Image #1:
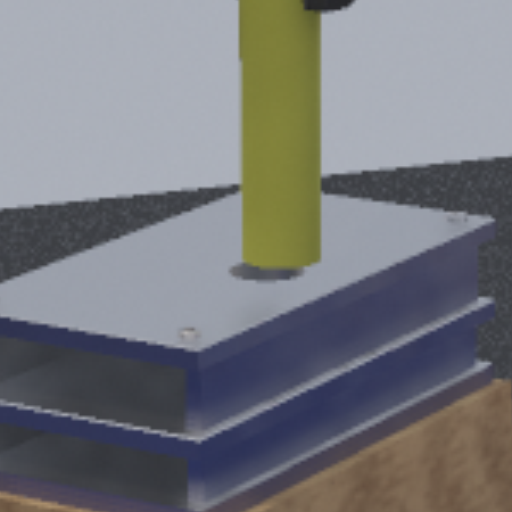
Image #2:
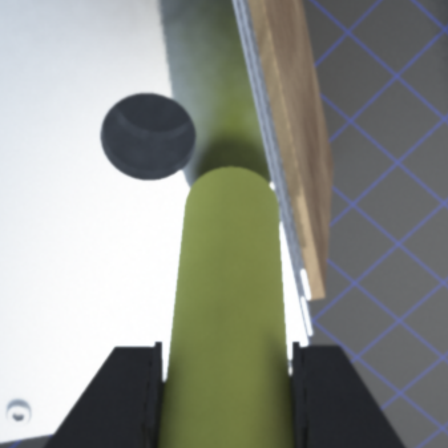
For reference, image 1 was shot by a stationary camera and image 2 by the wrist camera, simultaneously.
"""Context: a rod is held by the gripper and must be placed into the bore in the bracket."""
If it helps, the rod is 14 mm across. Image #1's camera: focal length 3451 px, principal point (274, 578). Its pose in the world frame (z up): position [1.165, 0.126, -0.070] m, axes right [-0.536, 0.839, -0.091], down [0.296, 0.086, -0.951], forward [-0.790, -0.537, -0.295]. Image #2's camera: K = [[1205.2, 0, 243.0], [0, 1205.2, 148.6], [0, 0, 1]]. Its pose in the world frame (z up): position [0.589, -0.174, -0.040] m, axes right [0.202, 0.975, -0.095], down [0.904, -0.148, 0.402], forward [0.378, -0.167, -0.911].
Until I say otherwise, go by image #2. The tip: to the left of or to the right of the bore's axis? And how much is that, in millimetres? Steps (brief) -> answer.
Tip at (231, 211), bore at (148, 137)
Gap along the axis ≈ 6.3 mm
Pushed straight in, it lands at (231, 192)
Its miss has a component of 88.9 px to the right
Scale that way ≈ 6.71 px/mm
Offset = 88.9 / 6.71 = 13.2 mm
Final answer: right, 13.2 mm
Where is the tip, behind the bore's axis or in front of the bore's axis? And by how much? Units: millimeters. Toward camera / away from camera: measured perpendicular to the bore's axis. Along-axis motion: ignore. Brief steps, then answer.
Image #2: tip at (231, 211), bore at (148, 137)
Image #1: tip at (281, 258), bore at (267, 270)
Let g be the gap along the axis, d the offset away from image #2's camera, and s the offset to the right in image #2
s ≈ 13.2 mm
In image #2 it looks 8.2 mm out along the axis: 0.38 g + 0.92 d - 0.09 s = 8.2
In image #1 it looks 2.2 mm out along the axis: 0.97 g - 0.17 d - 0.2 s = 2.2
Solving: g = 6.3 mm, d = 7.6 mm
Final answer: behind, 7.6 mm
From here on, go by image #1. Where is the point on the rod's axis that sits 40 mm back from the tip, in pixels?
(279, 34)
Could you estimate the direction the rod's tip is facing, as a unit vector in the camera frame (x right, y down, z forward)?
[0.01, 0.94, 0.35]
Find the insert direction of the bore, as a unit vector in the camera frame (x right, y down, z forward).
[0.01, 0.94, 0.35]
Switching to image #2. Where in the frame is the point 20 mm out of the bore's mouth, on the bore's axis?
(137, 194)
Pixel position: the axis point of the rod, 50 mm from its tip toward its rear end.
(227, 412)
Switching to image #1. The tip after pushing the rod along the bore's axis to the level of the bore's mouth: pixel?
(282, 292)
